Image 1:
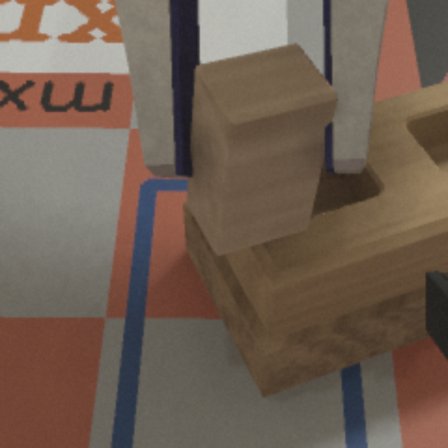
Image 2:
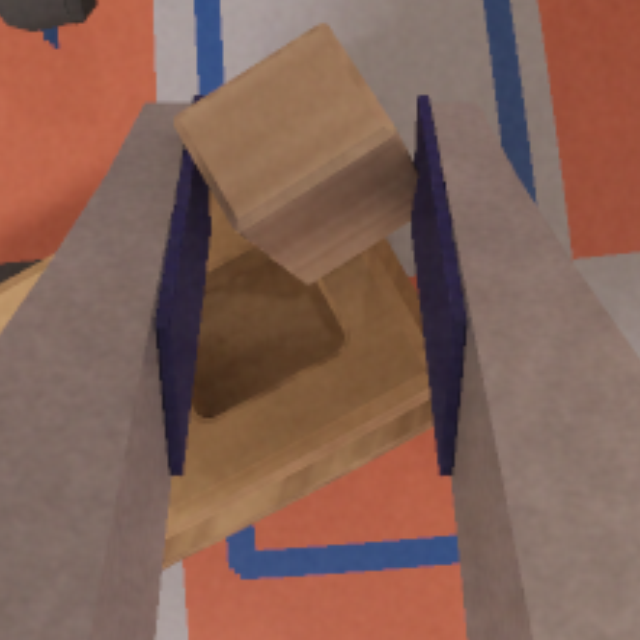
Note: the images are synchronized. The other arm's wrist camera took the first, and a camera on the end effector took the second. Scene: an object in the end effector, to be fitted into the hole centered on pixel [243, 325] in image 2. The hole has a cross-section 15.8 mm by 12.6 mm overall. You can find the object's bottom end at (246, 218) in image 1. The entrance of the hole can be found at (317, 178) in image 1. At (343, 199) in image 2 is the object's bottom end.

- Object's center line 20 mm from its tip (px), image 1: (263, 107)
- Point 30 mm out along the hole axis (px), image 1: (334, 0)
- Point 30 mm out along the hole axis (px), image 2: (169, 268)
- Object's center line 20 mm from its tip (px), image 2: (293, 139)
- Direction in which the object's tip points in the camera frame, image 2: [0.22, 0.26, 0.94]
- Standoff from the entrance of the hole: 2 mm
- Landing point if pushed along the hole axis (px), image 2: (345, 205)
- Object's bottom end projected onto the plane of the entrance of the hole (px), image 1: (246, 230)

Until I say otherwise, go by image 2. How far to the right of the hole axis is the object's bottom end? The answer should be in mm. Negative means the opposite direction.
10

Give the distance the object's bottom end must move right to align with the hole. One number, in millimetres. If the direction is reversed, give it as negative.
-10

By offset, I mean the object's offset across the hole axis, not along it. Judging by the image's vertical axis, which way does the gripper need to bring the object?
Down

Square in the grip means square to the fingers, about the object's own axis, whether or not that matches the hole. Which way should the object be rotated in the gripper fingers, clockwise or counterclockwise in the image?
Clockwise

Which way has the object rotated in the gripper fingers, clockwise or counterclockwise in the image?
Counterclockwise

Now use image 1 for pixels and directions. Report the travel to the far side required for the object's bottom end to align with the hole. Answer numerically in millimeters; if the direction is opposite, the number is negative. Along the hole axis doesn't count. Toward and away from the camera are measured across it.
11

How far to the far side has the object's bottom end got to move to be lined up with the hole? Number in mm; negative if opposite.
11
